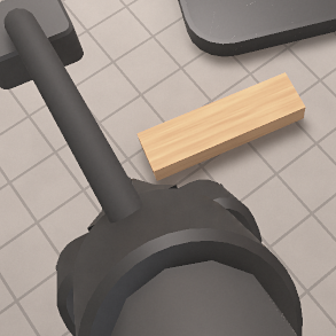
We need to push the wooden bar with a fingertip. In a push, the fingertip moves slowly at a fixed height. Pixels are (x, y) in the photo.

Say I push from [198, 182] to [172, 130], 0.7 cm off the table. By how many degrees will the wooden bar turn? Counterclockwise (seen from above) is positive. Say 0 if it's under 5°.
-27
